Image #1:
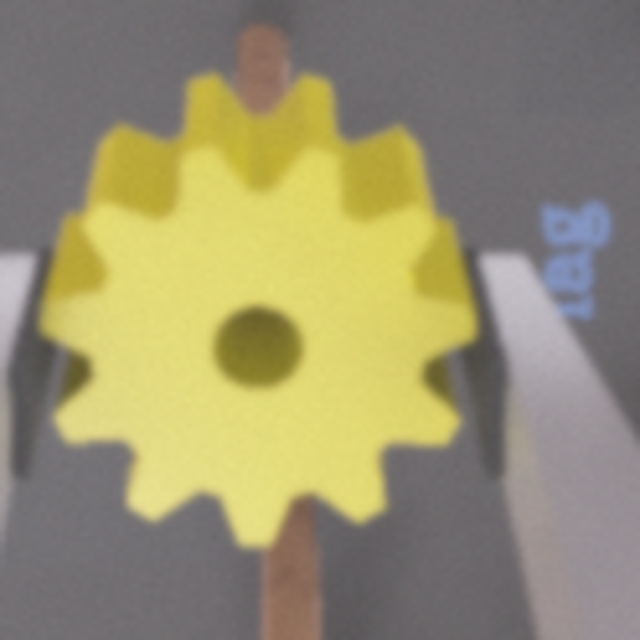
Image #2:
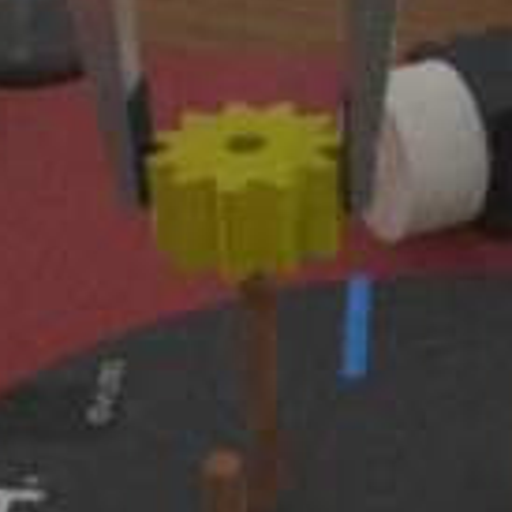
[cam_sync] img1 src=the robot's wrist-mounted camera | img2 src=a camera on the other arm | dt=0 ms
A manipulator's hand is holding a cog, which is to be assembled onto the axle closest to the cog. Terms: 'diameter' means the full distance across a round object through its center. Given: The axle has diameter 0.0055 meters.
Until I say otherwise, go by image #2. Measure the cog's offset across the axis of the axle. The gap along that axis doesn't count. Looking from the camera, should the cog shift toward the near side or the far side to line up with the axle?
Near side
